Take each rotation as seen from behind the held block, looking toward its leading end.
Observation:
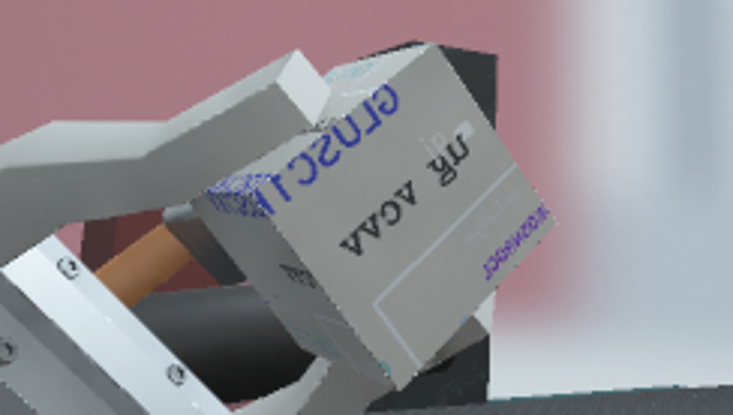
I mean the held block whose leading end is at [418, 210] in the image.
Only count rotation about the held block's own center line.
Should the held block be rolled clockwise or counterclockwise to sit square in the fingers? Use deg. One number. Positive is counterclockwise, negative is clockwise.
-5

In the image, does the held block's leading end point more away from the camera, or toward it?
toward

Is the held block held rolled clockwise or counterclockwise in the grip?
counterclockwise
